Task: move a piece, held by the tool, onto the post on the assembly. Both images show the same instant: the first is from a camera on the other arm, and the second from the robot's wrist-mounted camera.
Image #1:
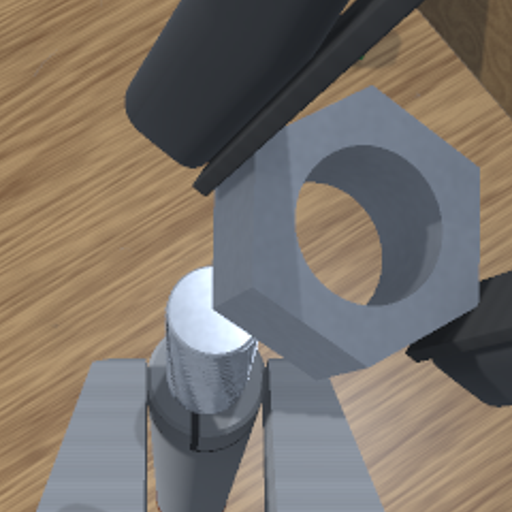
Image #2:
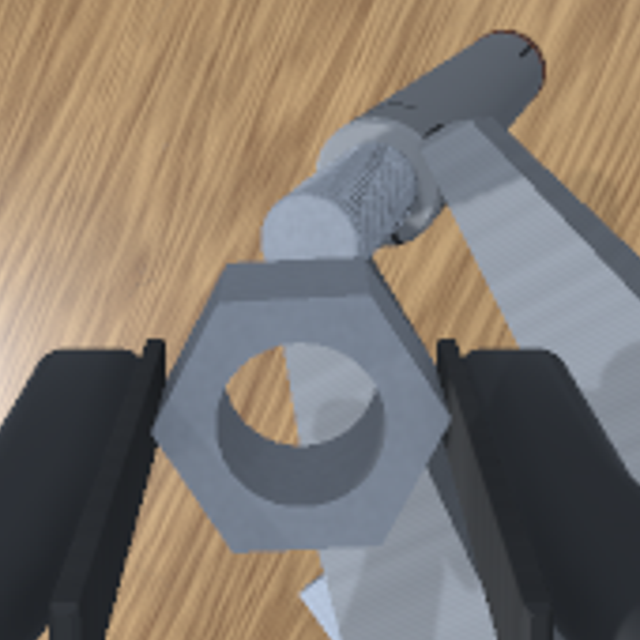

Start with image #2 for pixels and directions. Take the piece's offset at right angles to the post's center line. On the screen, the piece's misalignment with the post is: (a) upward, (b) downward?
(b) downward
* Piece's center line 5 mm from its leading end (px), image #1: (346, 238)
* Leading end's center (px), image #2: (300, 372)
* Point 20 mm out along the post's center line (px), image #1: (225, 225)
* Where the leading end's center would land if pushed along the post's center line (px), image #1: (279, 358)
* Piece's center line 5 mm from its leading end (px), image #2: (300, 402)
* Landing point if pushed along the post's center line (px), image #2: (393, 261)
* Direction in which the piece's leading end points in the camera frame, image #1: [-0.27, 0.04, 0.96]
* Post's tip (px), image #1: (215, 309)
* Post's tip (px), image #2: (308, 244)
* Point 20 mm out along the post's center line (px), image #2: (227, 316)

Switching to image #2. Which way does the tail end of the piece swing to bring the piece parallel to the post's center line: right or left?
Left

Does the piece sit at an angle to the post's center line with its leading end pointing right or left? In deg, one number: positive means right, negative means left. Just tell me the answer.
-18
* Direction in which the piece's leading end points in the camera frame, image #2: [0.00, -0.10, 0.99]
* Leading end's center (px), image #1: (316, 254)

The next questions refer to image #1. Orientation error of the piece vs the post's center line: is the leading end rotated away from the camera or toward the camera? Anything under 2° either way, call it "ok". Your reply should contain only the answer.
Away

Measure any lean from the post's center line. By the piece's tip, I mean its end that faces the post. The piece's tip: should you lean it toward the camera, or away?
toward

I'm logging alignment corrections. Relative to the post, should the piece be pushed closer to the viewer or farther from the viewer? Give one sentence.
It should be pushed farther from the viewer.

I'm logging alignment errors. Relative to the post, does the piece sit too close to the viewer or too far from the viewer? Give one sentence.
It sits too close to the viewer.
